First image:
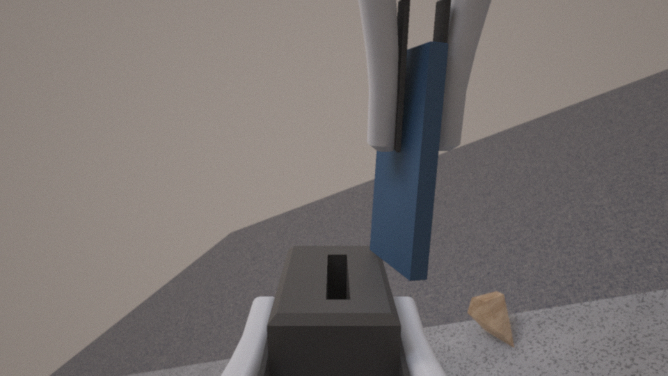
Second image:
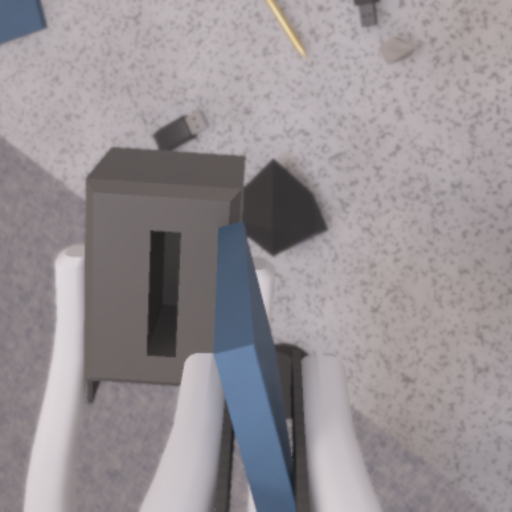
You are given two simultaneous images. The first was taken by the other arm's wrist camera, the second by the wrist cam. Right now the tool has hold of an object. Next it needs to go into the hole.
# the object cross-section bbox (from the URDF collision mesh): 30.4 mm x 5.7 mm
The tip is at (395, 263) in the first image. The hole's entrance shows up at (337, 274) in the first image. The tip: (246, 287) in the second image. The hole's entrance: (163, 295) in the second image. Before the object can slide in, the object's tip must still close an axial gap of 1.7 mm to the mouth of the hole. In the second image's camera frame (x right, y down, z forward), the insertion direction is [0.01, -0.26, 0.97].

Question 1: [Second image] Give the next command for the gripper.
Swing the object's back end 2° to the left and 6° further from the camera, pivoting on its tip. Roll it 17° clockwise, as seen from its back end. Move the object 18 mm to the left and 7 mm further from the camera. Then slide it straight in.
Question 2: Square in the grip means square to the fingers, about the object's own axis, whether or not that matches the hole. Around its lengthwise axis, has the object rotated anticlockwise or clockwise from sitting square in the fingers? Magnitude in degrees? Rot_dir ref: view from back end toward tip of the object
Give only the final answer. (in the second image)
15° anticlockwise
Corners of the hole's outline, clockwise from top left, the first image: (327, 254), (346, 254), (350, 299), (325, 299)
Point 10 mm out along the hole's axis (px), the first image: (337, 245)
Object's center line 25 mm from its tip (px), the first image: (401, 188)
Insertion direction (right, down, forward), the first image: [0.00, 0.97, 0.25]
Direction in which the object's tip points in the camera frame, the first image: [-0.05, 0.99, 0.15]
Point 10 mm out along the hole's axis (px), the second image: (157, 315)
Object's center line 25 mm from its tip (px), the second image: (250, 330)
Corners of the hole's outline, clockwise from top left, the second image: (150, 230), (181, 232), (175, 357), (146, 355)
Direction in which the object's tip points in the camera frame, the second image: [-0.05, -0.16, 0.99]
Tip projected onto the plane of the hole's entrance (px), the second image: (247, 283)
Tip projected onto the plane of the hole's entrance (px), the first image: (395, 268)
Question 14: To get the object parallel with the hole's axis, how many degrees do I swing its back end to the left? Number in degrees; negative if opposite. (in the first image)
3
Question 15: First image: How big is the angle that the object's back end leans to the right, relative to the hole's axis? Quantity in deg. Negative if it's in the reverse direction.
3
